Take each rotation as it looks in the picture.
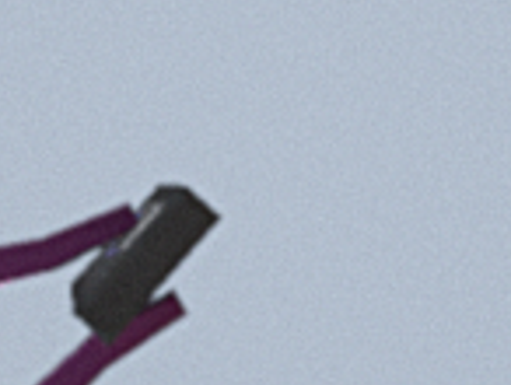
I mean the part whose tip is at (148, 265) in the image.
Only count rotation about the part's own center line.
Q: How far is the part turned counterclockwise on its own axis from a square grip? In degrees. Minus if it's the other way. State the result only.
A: 20

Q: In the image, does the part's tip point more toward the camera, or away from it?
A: Toward
